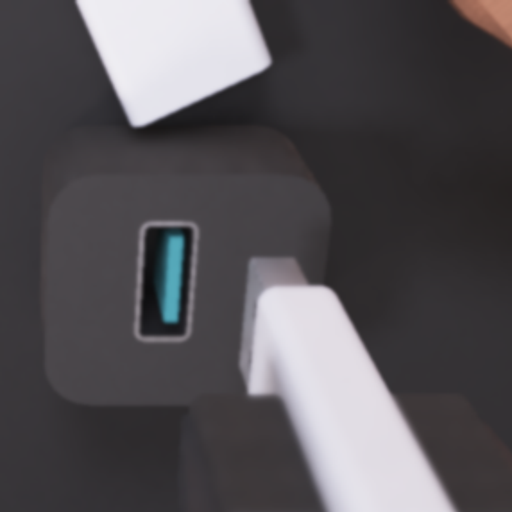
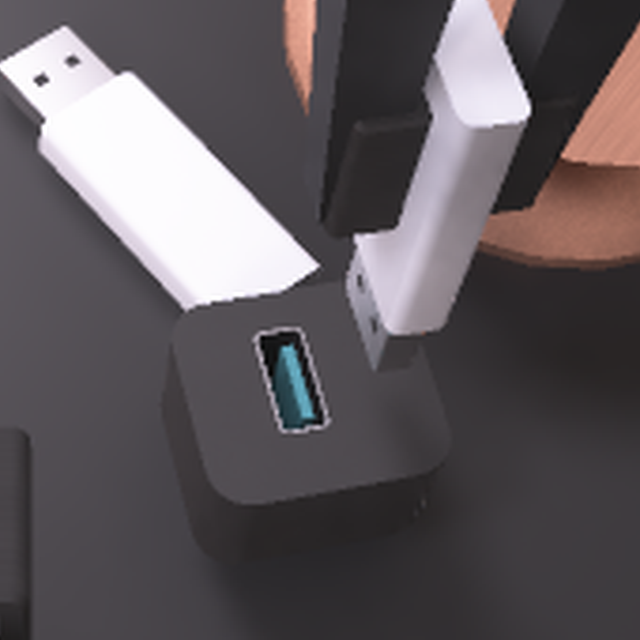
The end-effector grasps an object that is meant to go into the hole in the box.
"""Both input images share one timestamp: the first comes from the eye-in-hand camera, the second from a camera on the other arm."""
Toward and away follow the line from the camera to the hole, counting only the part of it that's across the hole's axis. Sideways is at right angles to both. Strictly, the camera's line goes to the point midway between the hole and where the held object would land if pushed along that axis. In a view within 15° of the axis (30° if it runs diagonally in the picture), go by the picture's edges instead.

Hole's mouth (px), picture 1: (165, 282)
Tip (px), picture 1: (266, 312)
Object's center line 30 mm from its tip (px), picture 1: (330, 463)
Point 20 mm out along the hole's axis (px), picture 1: (188, 365)
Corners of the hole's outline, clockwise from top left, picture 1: (144, 225), (195, 225), (186, 337), (137, 337)
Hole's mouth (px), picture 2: (291, 379)
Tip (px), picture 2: (377, 325)
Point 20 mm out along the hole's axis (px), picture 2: (316, 292)
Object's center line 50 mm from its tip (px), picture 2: (469, 56)
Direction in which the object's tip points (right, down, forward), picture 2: [-0.01, 0.42, 0.91]
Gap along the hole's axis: 9.0 mm
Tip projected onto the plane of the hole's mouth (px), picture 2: (364, 363)
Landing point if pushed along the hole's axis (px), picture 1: (252, 278)
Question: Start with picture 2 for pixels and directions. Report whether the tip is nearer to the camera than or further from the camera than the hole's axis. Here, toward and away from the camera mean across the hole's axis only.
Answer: Further
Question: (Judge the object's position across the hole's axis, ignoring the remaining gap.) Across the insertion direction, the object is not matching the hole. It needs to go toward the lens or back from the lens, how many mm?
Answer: Toward the lens, 5.1 mm.
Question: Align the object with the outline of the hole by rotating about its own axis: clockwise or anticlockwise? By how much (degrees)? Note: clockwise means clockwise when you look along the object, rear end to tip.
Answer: 0 degrees
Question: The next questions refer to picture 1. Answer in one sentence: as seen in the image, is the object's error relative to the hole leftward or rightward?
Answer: Its error is rightward.
